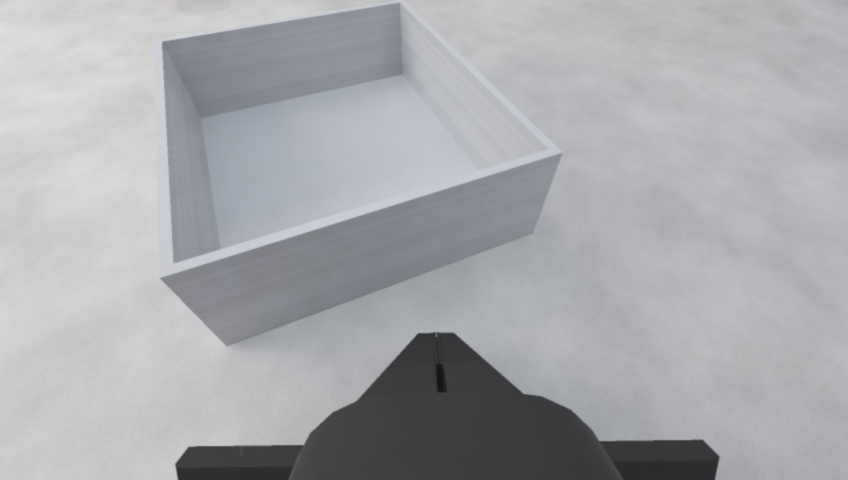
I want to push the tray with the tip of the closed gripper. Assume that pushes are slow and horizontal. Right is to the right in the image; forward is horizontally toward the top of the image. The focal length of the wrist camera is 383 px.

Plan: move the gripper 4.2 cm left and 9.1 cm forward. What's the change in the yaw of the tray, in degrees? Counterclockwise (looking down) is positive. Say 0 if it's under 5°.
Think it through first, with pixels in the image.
The push goes from (435, 351) to (353, 186).
In the image, it goes mostly up.
The center of mass is at (338, 145). Projected to the push's height, it's at (340, 158).
The push's line passes through the center of mass.
Pushing up, through the center of mass, slides it with almost no turn.
Answer: 0

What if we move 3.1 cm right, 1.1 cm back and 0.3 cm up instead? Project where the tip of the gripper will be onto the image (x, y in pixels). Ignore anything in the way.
(521, 377)

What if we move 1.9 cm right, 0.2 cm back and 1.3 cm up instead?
(490, 342)

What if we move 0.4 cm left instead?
(426, 351)

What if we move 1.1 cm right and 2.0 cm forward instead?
(461, 305)

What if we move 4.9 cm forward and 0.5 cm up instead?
(434, 244)

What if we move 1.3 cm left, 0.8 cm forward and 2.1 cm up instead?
(400, 307)

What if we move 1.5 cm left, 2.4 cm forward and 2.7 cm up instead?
(396, 260)
